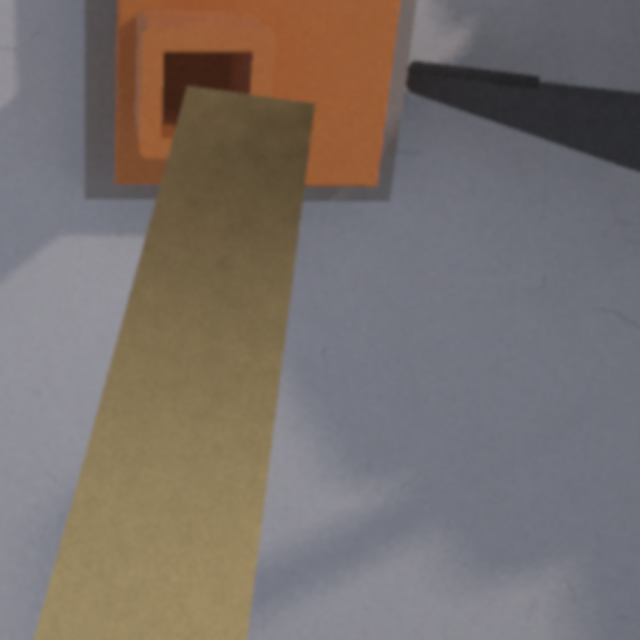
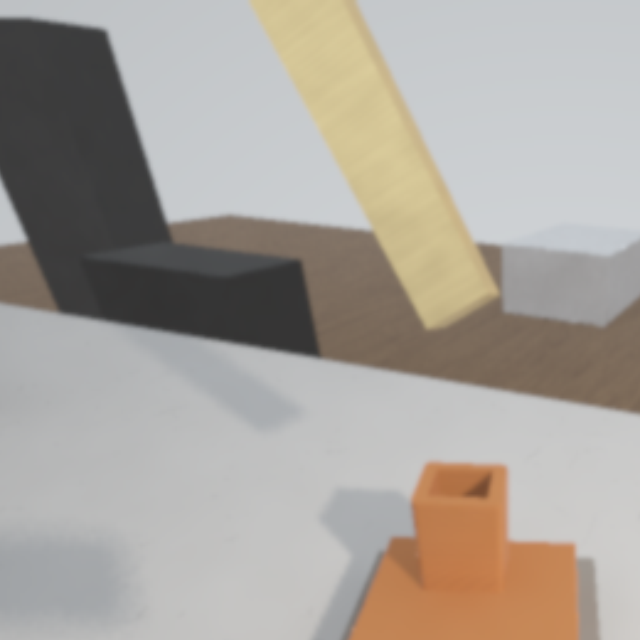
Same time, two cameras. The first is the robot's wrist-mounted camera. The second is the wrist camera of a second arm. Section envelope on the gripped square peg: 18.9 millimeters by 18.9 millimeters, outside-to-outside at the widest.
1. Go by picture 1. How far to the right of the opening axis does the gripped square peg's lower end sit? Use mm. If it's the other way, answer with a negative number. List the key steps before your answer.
Tip at (244, 140), opening at (206, 95)
Gap along the axis ≈ 53.0 mm
Pushed straight in, it lands at (207, 76)
Its miss has a component of 0.5 px to the right
Scale that way ≈ 4.6 px/mm
Offset = 0.5 / 4.6 = 0.1 mm
=> +0.1

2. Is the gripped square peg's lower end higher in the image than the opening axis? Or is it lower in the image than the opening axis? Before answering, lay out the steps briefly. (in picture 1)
Tip at (244, 140), opening at (206, 95)
Gap along the axis ≈ 53.0 mm
Pushed straight in, it lands at (207, 76)
Its miss has a component of 19.4 px toward the top of the picture
Scale that way ≈ 4.58 px/mm
Offset = 19.4 / 4.58 = 4.2 mm
=> Higher

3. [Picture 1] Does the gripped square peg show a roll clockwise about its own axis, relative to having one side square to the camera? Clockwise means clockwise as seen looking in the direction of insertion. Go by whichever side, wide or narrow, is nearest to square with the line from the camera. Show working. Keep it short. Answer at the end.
Across its tip, its midline runs from (185, 131) to (305, 149)
Square to the camera, that would run from (185, 129) to (305, 151)
So it's rolled about 3° anticlockwise
=> No

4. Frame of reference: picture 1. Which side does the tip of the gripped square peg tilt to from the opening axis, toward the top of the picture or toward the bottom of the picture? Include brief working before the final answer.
Tip at (244, 140)
50 mm back along its center line: (186, 431)
If it were straight, that would be at (321, 272)
The difference has a component of 195.7 px toward the bottom of the picture
At about 8.08 px/mm, that's 195.7 / 8.08 = 24.2 mm
Its rear end leans asin(24.2 / 50) = 29° that way, so its tip points toward the top of the picture
=> Up

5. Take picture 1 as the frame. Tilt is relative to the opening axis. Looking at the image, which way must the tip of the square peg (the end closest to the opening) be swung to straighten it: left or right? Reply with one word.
left

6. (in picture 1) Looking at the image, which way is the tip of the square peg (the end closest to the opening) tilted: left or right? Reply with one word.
right
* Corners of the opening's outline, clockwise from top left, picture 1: (163, 50), (253, 51), (247, 138), (161, 138)
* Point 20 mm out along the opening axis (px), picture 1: (217, 117)
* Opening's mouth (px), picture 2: (461, 482)
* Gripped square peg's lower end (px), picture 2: (464, 311)
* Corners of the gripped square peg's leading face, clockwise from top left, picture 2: (426, 329), (487, 293), (500, 295), (444, 327)
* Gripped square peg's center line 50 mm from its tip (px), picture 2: (362, 112)
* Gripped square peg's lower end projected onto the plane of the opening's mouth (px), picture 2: (474, 483)
